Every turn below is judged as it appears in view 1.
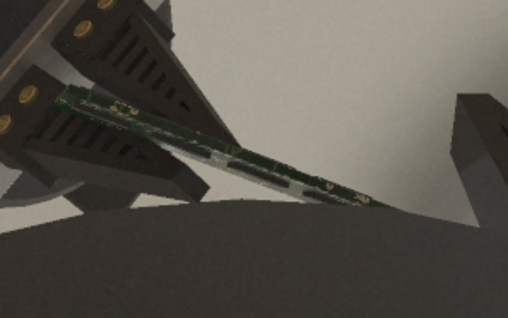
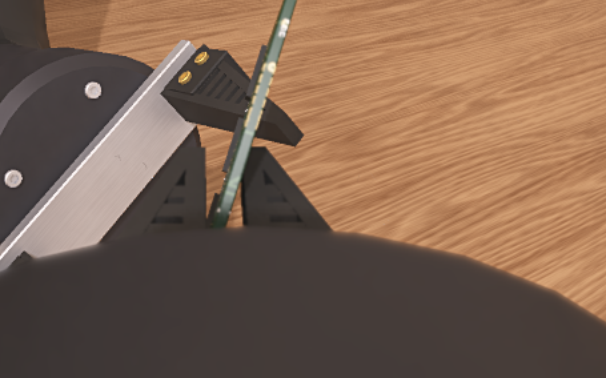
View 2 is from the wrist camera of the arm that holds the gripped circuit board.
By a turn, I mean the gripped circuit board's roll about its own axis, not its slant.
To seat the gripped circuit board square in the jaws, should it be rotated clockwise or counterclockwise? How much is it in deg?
18° clockwise

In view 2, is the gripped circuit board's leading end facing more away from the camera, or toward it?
Away

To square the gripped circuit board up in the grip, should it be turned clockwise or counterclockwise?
Clockwise
